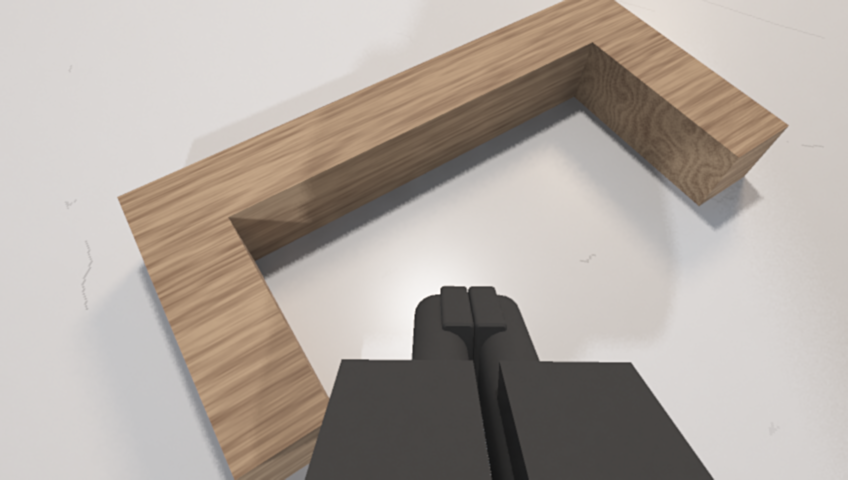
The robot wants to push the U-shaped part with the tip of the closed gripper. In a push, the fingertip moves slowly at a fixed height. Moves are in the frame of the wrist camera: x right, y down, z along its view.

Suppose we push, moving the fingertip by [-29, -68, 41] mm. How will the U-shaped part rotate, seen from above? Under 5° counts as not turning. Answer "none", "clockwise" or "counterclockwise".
clockwise
